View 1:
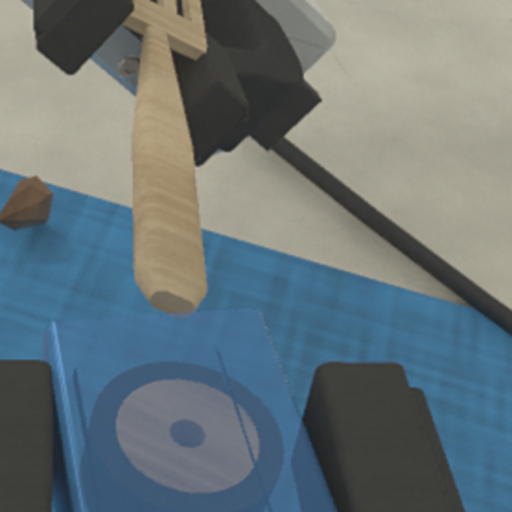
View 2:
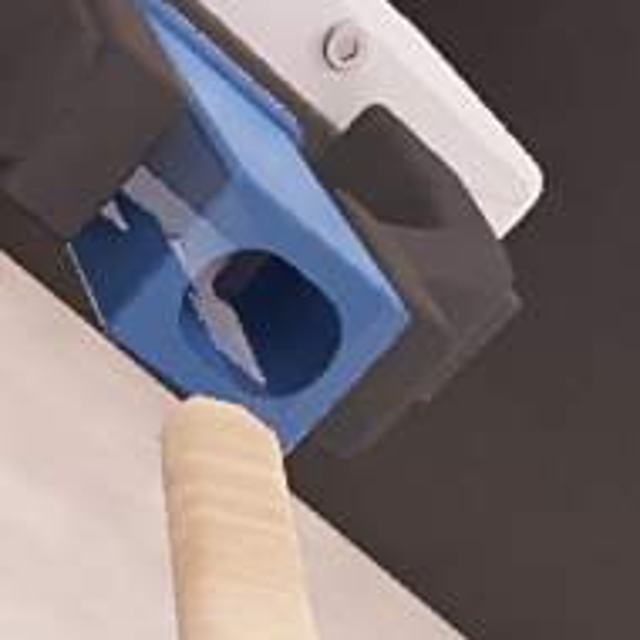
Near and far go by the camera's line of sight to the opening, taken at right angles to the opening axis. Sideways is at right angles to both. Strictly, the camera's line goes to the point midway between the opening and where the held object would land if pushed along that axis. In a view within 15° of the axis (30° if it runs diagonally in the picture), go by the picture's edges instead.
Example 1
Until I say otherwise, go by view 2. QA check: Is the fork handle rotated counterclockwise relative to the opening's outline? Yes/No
Yes

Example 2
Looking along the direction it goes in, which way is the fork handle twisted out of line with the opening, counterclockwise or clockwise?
It's twisted 25.2° counterclockwise out of line.

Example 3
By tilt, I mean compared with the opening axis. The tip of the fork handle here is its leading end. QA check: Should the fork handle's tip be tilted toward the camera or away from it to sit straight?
The tip should be tilted 7.5° toward the camera.

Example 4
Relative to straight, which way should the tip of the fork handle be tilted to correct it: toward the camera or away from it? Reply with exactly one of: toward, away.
toward

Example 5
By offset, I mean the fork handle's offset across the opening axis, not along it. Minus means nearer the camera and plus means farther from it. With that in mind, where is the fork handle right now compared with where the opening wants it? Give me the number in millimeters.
-3.7 mm

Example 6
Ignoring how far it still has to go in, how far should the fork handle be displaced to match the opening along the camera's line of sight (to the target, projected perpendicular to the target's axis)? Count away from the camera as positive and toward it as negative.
+3.7 mm

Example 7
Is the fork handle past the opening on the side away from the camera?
No

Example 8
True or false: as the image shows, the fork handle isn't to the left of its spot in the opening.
False

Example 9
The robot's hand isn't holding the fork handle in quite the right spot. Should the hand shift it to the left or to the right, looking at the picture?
It should shift it to the right.

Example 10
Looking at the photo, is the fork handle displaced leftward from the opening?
Yes

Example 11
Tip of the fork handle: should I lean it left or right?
Left.

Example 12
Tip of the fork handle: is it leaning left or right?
Right.

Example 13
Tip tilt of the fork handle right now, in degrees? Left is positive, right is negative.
-7.8°

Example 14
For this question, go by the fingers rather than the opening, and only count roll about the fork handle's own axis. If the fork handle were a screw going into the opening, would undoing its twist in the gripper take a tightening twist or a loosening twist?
It would take a loosening twist of 15.2 degrees.

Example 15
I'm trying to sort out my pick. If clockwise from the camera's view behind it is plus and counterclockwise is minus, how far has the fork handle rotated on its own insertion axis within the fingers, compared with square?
15.2°
